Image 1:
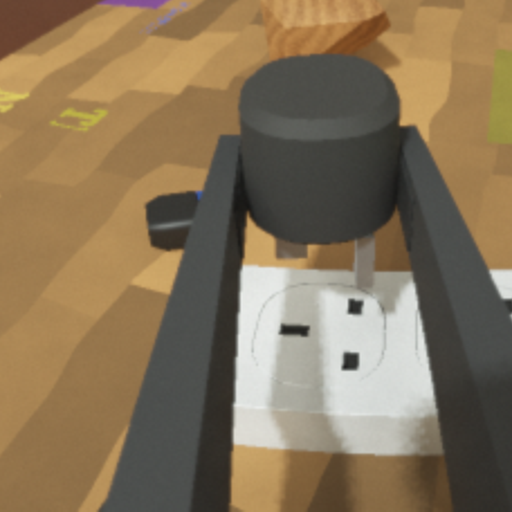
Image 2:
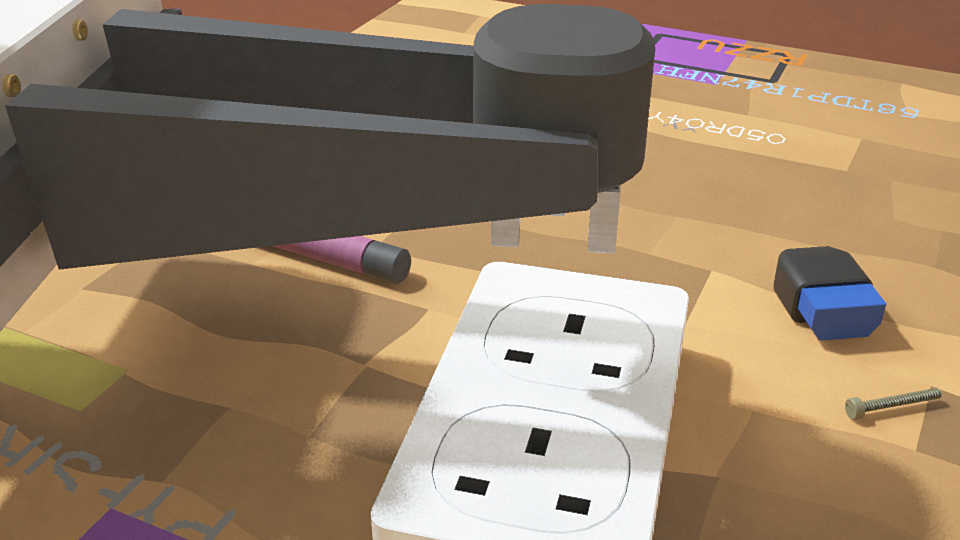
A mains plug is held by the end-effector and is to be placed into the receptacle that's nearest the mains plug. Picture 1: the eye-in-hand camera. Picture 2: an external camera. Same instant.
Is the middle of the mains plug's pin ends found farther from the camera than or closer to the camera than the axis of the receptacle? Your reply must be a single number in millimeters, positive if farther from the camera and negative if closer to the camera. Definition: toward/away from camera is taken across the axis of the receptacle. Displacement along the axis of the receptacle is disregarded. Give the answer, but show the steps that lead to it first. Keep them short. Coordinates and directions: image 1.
Image 1: bottom at (321, 254), receptacle at (320, 331)
Image 2: bottom at (555, 224), receptacle at (569, 340)
Let g be the gap along the axis, d the offset away from image 1's camera, and s the offset to the right in image 1
s ≈ 0.9 mm
In image 1 it looks 20.0 mm out along the axis: 0.68 g + 0.73 d = 20.0
In image 2 it looks -4.9 mm across the axis (right is positive): 1.0 d - 0.03 s = -4.9
Solving: g = 34.6 mm, d = -4.9 mm
Final answer: -4.9

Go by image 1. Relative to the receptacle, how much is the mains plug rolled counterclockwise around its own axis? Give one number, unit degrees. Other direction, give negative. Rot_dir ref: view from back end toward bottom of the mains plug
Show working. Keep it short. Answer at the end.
Across its bottom, its midline runs from (276, 255) to (367, 251)
Matched to the receptacle, that would run from (276, 251) to (367, 255)
So it's rolled about 8° counterclockwise
Final answer: 8

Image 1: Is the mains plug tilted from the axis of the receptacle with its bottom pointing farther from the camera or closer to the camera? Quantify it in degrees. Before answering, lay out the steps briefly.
If it were straight, the mains plug would be seen about 49° from end-on
It's seen about 49° from end-on
Its back end leans 49 - 49 = 0°
Final answer: 0°
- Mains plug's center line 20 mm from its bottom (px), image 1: (320, 190)
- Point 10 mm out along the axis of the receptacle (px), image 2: (571, 308)
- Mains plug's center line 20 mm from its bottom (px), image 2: (559, 149)
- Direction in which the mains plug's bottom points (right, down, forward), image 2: [0.00, 0.83, 0.56]
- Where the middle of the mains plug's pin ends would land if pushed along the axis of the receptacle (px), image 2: (549, 341)
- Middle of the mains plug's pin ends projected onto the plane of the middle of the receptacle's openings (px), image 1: (323, 343)
